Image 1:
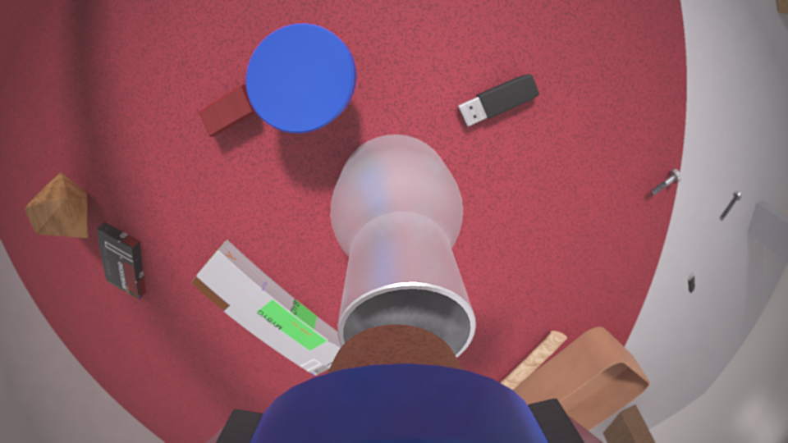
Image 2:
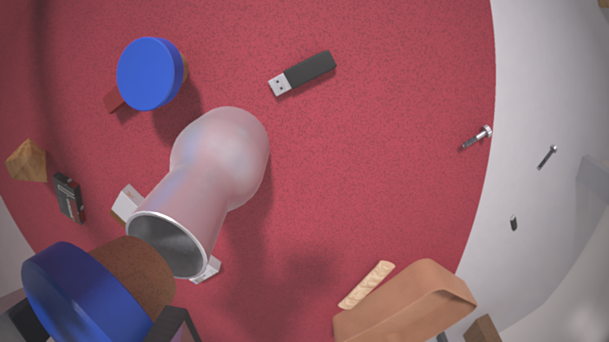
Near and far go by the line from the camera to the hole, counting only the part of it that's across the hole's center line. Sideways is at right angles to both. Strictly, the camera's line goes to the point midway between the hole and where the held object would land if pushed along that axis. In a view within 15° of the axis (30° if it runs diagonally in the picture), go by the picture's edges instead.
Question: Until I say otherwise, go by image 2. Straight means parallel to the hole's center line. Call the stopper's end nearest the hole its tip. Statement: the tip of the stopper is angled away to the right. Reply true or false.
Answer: true
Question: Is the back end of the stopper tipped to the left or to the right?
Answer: left
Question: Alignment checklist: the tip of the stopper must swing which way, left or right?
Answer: left
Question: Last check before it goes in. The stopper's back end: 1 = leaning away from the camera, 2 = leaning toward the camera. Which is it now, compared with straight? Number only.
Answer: 2
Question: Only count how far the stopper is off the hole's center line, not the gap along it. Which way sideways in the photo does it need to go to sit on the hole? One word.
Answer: right
